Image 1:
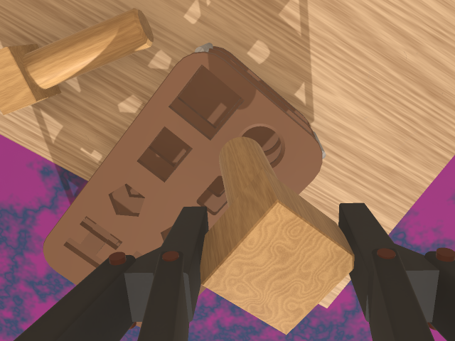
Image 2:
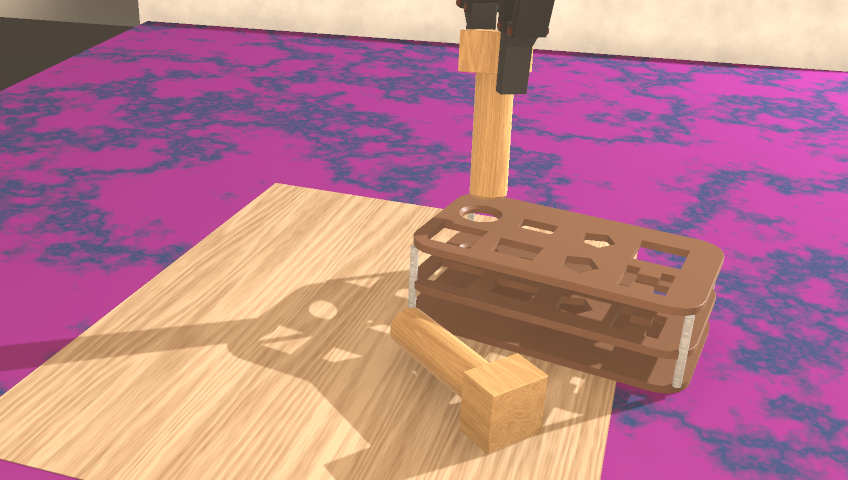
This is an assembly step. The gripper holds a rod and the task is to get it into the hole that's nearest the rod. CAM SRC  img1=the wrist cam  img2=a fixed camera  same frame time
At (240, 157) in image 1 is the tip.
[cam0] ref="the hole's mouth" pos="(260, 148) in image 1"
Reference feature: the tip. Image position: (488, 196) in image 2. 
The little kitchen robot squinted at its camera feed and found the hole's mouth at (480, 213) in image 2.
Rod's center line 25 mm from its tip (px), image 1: (247, 175)
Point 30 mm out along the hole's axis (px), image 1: (260, 165)
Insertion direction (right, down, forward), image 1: [0.07, -0.35, 0.94]
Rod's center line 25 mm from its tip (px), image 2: (490, 157)
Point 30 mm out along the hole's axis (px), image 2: (484, 169)
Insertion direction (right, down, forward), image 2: [-0.05, 0.91, 0.41]
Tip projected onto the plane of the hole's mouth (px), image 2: (486, 219)
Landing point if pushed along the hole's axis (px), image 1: (242, 148)
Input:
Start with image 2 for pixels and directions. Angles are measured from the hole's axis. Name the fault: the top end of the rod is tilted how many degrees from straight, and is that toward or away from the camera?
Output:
10 degrees away from the camera
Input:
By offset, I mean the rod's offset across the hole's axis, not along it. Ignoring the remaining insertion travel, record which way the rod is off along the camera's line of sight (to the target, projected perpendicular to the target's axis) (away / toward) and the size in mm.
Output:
Toward, 9 mm
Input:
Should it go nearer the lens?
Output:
No
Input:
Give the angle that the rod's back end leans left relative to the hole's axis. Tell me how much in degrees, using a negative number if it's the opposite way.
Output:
1
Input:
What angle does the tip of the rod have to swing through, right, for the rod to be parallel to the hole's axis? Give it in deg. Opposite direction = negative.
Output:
-1
